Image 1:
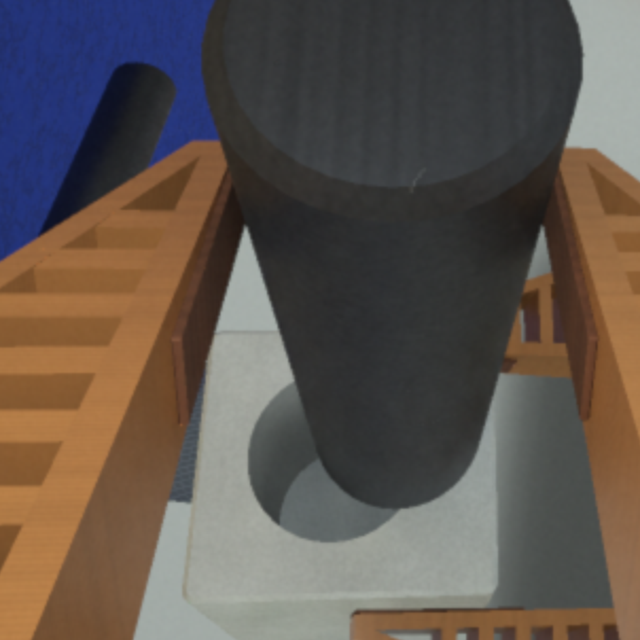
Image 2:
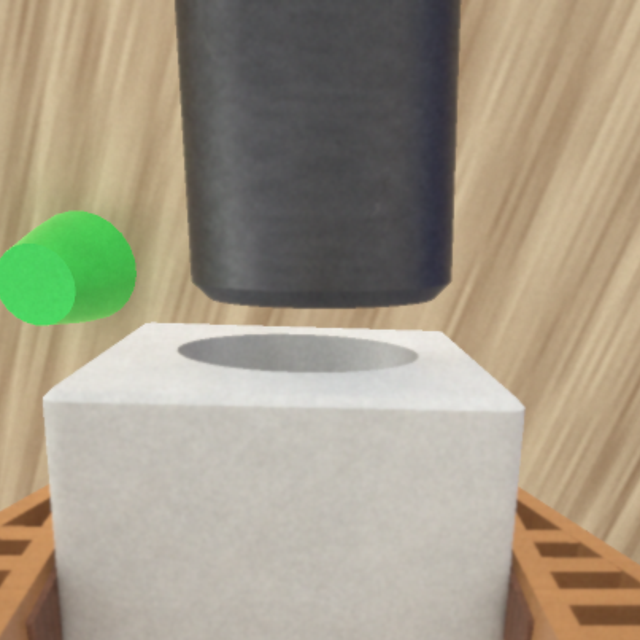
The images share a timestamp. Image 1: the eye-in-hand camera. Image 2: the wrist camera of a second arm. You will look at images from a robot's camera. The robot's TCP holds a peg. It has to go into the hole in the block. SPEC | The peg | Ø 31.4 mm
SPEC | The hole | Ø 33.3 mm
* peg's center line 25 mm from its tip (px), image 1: [398, 389]
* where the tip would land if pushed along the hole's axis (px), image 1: [398, 436]
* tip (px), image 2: [323, 296]
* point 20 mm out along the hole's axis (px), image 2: [301, 199]
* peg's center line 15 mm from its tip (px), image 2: [321, 166]

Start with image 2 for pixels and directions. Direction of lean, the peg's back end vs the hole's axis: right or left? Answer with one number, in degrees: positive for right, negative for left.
-2

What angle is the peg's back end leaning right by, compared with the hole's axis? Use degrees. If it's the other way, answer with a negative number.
-2
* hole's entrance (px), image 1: [335, 452]
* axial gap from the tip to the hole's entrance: 8.6 mm

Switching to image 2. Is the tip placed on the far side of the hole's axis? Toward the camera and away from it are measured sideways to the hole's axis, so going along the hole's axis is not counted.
no

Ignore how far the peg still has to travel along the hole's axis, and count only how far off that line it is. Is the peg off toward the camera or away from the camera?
toward the camera
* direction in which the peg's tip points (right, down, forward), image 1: [-0.12, 0.47, 0.88]
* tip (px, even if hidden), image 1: [398, 424]
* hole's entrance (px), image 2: [299, 350]
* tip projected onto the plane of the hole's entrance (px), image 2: [321, 366]

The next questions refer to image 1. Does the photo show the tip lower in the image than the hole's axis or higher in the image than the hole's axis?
higher

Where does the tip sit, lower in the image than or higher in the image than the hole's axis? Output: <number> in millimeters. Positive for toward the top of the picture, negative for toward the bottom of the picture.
+3.4
